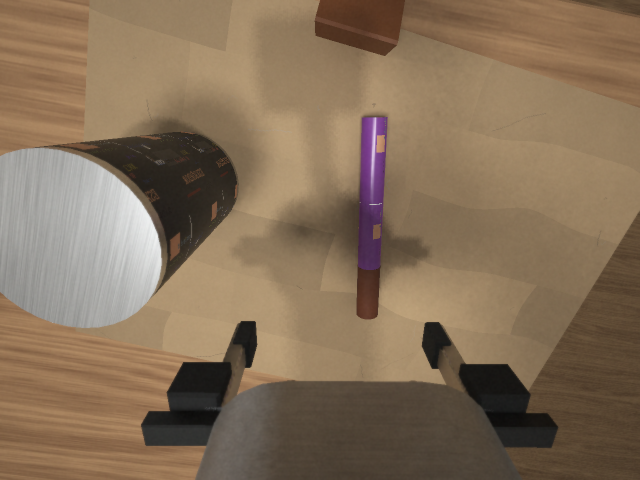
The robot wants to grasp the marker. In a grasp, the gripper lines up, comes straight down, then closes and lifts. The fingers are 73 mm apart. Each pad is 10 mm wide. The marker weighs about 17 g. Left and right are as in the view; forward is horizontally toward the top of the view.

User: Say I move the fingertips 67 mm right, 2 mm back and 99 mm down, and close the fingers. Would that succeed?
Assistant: No
